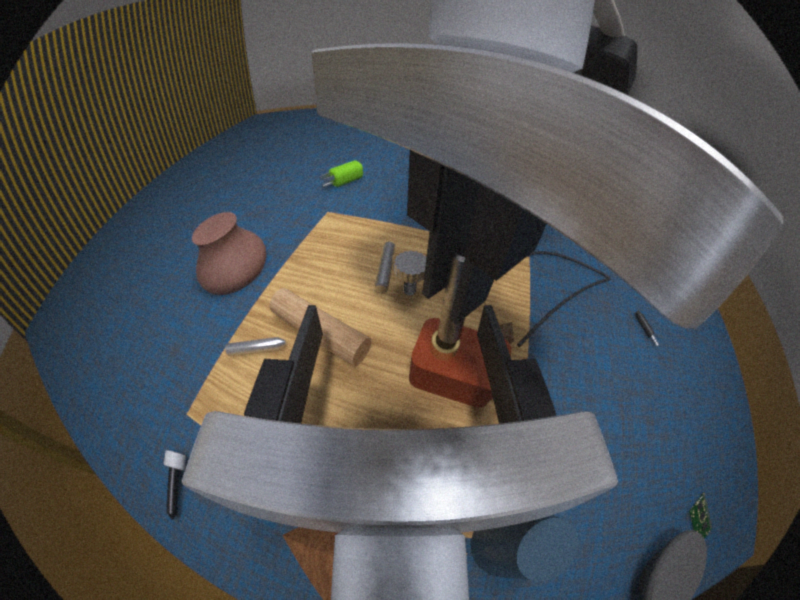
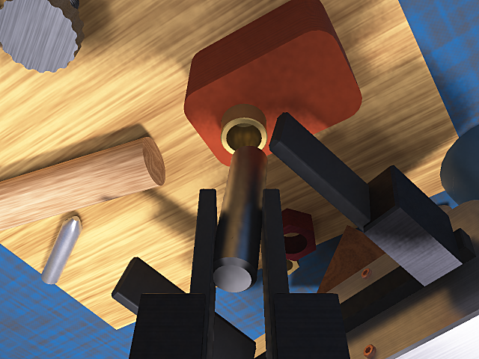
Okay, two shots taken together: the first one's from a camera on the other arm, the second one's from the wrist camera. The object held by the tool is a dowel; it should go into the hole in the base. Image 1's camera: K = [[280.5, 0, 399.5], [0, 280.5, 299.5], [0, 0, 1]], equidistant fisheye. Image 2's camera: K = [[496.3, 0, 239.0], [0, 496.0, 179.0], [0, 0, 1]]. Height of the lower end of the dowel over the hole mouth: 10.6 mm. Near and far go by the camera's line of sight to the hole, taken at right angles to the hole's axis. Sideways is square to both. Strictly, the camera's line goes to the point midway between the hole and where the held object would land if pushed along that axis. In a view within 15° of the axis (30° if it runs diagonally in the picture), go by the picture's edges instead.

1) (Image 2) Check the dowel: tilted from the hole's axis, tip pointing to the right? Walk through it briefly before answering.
Tip at x=249, y=159
50 mm back along its center line: x=235, y=252
If it were straight, that would be at x=252, y=260
The difference has a component of 16.6 px to the left
At about 3.46 px/mm, that's 16.6 / 3.46 = 4.8 mm
Its tail end leans asin(4.8 / 50) = 6° that way, so its tip points to the right
=> yes
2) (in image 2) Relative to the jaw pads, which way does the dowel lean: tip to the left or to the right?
right
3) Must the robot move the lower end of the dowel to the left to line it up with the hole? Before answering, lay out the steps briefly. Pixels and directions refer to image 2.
Tip at x=249, y=159, hole at x=244, y=138
Gap along the axis ≈ 10.6 mm
Pushed straight in, it lands at x=249, y=142
Its miss has a component of 5.4 px to the right
Scale that way ≈ 2.6 px/mm
Offset = 5.4 / 2.6 = 2.1 mm
=> yes
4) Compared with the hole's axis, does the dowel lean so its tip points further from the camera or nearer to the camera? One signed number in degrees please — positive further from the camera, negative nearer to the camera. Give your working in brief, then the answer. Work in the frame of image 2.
Tip at x=249, y=159
50 mm back along its center line: x=235, y=252
If it were straight, that would be at x=252, y=260
The difference has a component of 7.4 px nearer to the camera
At about 2.37 px/mm, that's 7.4 / 2.37 = 3.1 mm
Its tail end leans asin(3.1 / 50) = 4° that way, so its tip points further from the camera
=> 4
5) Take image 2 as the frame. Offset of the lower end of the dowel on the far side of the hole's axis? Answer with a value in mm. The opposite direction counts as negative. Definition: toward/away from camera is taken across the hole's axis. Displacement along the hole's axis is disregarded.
2.2
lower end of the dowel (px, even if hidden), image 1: x=448, y=335
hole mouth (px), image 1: x=446, y=340
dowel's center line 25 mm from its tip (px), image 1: x=455, y=306
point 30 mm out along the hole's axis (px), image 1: x=454, y=312
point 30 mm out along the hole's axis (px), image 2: x=244, y=188
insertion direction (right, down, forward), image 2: [0.00, -0.62, 0.78]
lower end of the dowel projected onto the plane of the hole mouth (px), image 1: x=446, y=344
